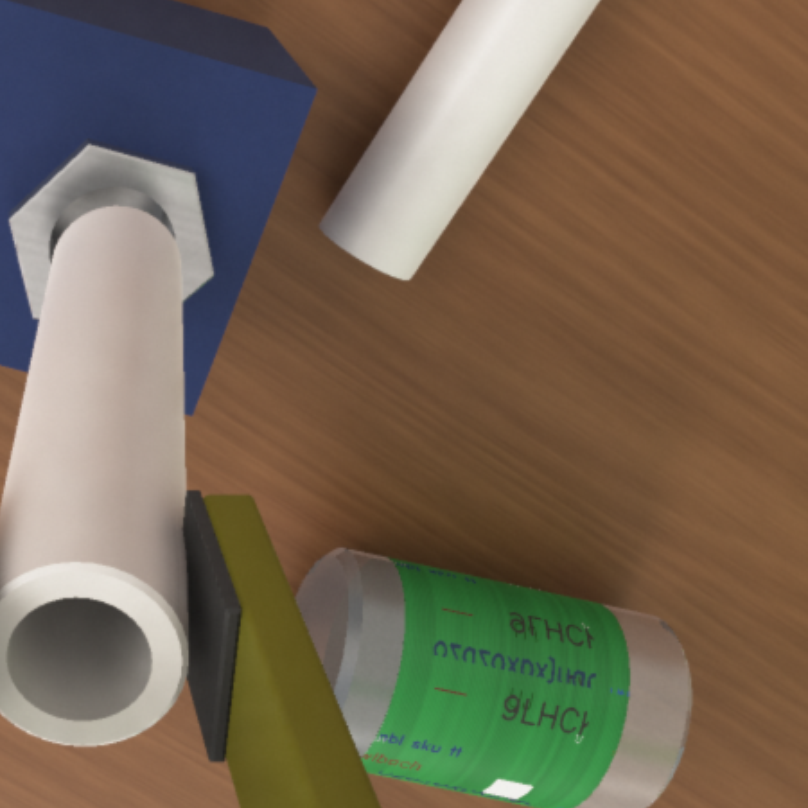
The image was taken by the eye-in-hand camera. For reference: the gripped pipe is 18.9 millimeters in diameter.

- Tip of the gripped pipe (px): (116, 269)
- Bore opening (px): (112, 248)
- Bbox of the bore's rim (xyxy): [49, 187, 175, 308]
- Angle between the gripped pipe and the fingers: 8°
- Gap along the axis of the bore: 11.9 mm
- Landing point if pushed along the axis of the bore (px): (110, 243)

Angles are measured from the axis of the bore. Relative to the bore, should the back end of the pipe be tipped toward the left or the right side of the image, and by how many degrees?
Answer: Toward the right side, 5 degrees

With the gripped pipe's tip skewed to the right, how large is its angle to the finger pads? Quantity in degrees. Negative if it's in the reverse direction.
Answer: 8

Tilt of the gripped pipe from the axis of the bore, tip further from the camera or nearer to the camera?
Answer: Further

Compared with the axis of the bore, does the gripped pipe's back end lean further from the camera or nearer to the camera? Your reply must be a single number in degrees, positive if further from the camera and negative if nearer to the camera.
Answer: -2
